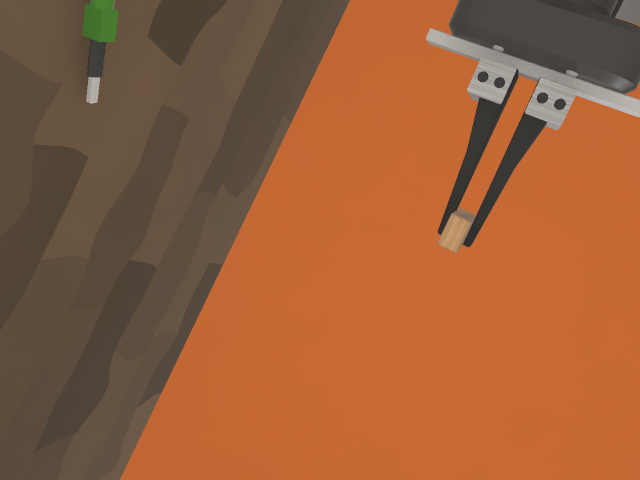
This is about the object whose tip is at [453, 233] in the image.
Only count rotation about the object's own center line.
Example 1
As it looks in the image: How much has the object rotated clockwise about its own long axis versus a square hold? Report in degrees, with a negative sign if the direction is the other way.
1.7
